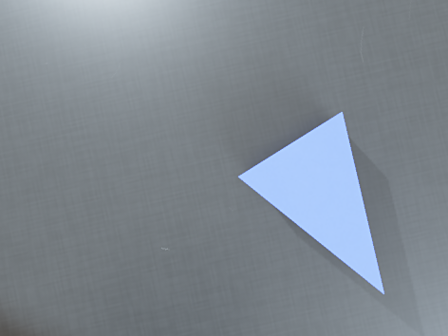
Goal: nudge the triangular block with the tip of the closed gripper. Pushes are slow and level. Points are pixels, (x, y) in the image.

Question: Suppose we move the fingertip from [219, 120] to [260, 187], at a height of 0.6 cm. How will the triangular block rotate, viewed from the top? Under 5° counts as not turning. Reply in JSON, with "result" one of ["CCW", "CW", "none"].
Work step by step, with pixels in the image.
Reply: In the image, it goes mostly down.
The center of mass is at [318, 190].
The push's line passes left of the center of mass.
Pushing down, left of the center of mass, turns it counterclockwise.
Answer: {"result": "CCW"}
